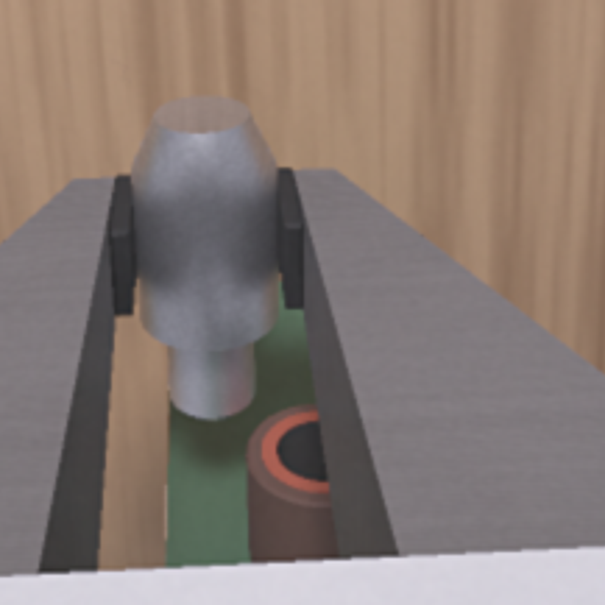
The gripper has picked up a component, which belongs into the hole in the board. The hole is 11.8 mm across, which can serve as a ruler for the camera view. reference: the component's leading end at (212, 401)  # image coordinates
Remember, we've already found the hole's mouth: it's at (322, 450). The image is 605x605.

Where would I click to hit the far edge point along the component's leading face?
(213, 383)
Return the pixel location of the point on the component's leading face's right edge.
(242, 401)
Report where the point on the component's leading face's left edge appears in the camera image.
(183, 401)
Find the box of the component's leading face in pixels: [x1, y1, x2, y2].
[183, 383, 242, 420]
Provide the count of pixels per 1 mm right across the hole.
7.9
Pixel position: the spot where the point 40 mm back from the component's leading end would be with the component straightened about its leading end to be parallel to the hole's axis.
(202, 127)
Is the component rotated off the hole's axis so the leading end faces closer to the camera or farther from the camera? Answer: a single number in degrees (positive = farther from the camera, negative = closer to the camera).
0
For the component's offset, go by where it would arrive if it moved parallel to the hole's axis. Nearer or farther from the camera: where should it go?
nearer
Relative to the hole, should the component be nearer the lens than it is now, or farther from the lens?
Nearer
